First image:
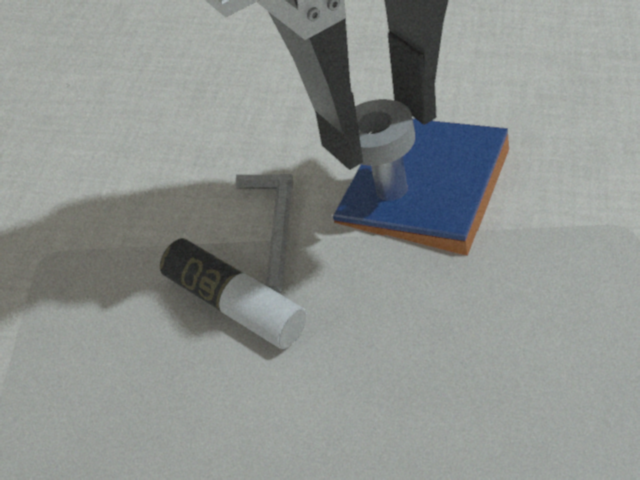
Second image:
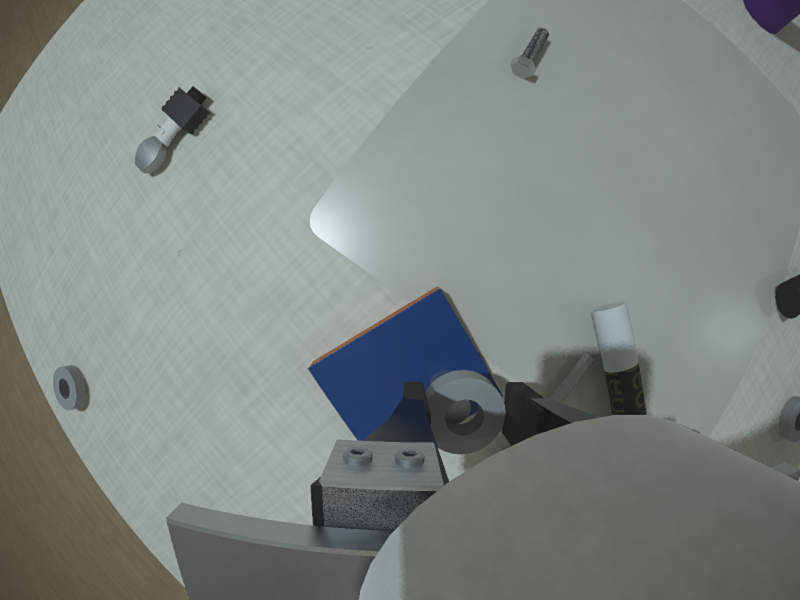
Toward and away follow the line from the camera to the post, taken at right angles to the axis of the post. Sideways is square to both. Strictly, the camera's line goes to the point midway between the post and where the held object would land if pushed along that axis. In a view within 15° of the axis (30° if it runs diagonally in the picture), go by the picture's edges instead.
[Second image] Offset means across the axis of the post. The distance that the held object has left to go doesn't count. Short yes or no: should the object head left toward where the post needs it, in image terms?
Yes

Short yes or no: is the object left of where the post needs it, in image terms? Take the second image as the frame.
No

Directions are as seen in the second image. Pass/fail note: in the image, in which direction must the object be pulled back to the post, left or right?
Left
